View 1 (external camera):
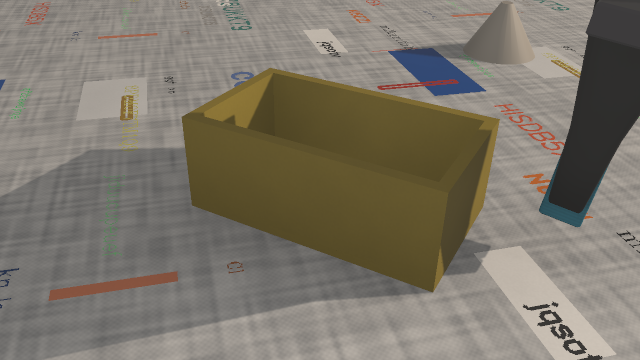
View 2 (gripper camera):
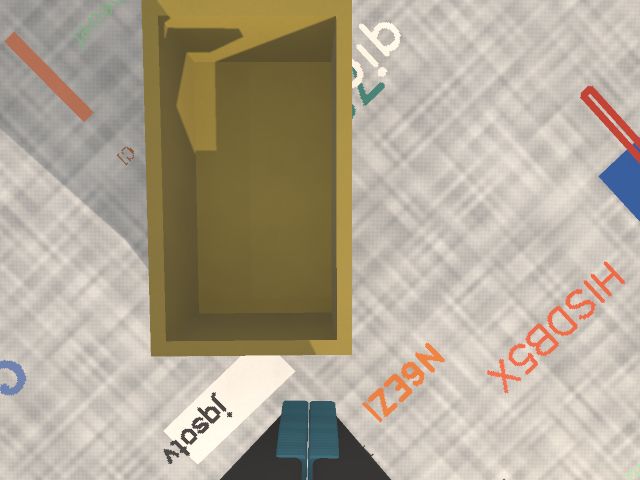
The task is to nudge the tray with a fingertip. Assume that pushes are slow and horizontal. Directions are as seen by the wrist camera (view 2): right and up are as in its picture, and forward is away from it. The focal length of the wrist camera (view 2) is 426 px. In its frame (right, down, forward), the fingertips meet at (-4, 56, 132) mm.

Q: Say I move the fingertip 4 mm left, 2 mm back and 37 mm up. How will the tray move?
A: It slides along with almost no turn.
